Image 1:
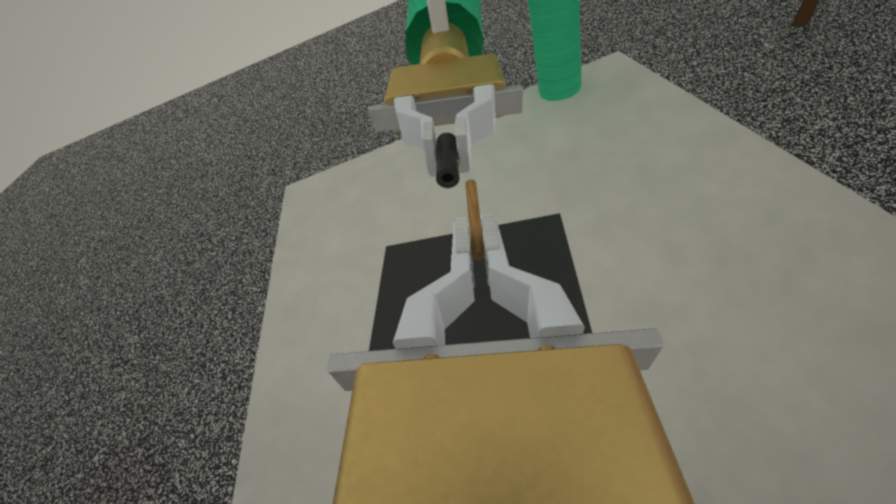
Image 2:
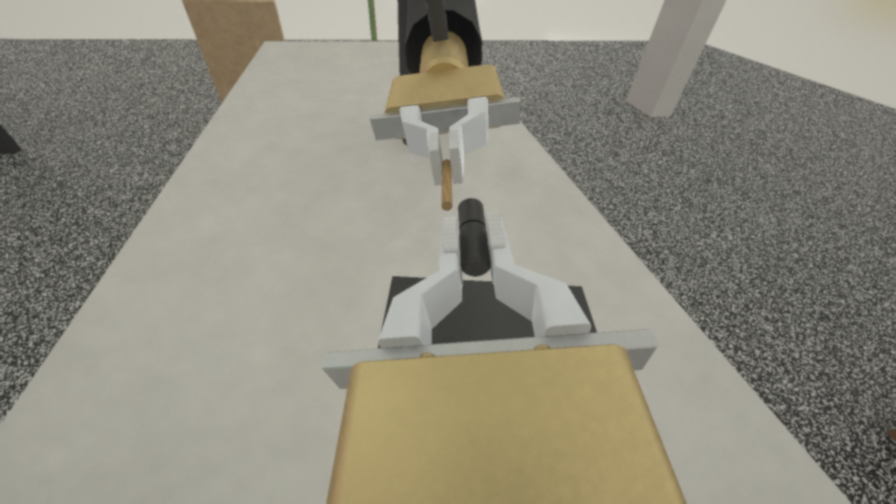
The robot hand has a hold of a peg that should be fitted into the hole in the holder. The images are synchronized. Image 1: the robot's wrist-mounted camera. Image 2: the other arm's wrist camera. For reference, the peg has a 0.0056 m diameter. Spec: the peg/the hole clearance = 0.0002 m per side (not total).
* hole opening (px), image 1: (447, 178)
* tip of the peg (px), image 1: (470, 183)
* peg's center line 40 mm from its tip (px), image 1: (477, 246)
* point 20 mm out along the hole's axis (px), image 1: (448, 203)
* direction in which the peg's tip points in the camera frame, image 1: [-0.03, -0.79, 0.61]
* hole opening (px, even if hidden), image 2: (470, 208)
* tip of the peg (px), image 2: (446, 206)
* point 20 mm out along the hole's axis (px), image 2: (468, 183)
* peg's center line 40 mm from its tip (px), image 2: (446, 167)
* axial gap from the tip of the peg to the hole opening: 4.8 mm
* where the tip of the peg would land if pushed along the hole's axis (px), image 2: (447, 212)
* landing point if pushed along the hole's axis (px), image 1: (470, 177)
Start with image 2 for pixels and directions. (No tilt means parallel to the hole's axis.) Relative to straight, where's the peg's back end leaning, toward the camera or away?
It's leaning away from the camera.
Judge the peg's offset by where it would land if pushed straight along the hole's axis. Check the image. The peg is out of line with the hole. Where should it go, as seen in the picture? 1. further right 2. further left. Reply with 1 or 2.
1
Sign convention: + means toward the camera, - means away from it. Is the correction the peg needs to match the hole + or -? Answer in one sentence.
The correction is +.
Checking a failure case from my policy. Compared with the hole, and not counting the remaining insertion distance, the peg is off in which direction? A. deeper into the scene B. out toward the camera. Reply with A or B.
A
